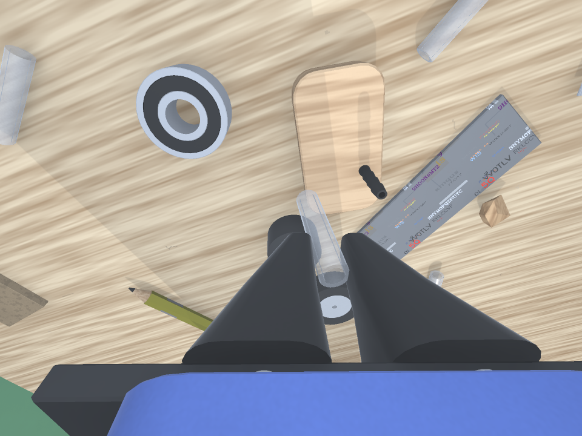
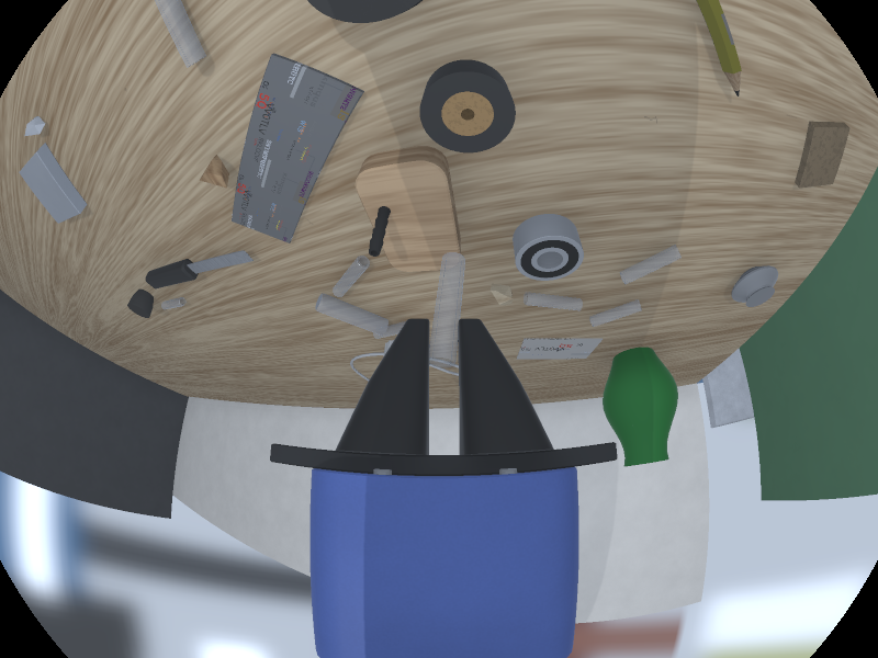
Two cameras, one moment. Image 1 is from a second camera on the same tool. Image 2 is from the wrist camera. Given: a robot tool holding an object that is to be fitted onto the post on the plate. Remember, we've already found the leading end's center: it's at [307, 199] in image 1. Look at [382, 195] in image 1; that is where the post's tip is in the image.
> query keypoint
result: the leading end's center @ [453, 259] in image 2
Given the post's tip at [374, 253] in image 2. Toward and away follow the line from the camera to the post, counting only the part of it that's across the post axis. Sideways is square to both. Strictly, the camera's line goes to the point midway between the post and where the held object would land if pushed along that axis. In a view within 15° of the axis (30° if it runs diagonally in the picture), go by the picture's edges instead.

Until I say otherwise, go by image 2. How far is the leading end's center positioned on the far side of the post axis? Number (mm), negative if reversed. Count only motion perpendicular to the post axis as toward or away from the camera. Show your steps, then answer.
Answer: Image 2: leading end at [453, 259], post at [374, 253]
Image 1: leading end at [307, 199], post at [382, 195]
Let g be the gap along the axis, d the offset away from image 2's camera, and s the offset to the right in image 2
s ≈ 34.4 mm
In image 2 it looks -5.0 mm out along the axis: 0.78 g + 0.62 d - 0.1 s = -5.0
In image 1 it looks -16.7 mm out along the axis: 0.59 g - 0.54 d - 0.61 s = -16.7
Solving: g = 2.3 mm, d = -5.4 mm
=> -5.4

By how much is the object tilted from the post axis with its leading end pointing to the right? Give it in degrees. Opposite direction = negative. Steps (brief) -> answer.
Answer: Leading end at [453, 259]
30 mm back along its center line: [446, 320]
If it were straight, that would be at [451, 321]
The difference has a component of 5.2 px to the left
At about 2.66 px/mm, that's 5.2 / 2.66 = 2.0 mm
Its rear end leans asin(2.0 / 30) = 4° that way, so its leading end points to the right
=> +4

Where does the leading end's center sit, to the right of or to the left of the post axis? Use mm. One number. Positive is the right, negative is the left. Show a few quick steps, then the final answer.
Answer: Leading end at [453, 259], post at [374, 253]
Gap along the axis ≈ 2.3 mm
Pushed straight on, it lands at [454, 255]
Its miss has a component of 79.9 px to the right
Scale that way ≈ 2.32 px/mm
Offset = 79.9 / 2.32 = 34.4 mm
=> +34.4
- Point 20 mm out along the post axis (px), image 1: [399, 219]
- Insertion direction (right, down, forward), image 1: [-0.06, -0.55, 0.83]
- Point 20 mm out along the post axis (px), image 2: [365, 290]
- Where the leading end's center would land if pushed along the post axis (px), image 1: [306, 196]
